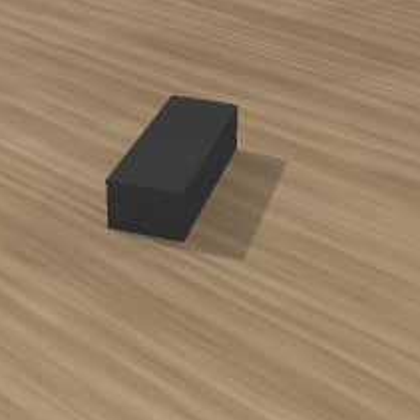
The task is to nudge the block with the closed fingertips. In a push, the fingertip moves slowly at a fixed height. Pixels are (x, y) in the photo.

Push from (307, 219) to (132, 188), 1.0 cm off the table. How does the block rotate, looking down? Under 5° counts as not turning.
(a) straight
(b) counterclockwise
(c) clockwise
c
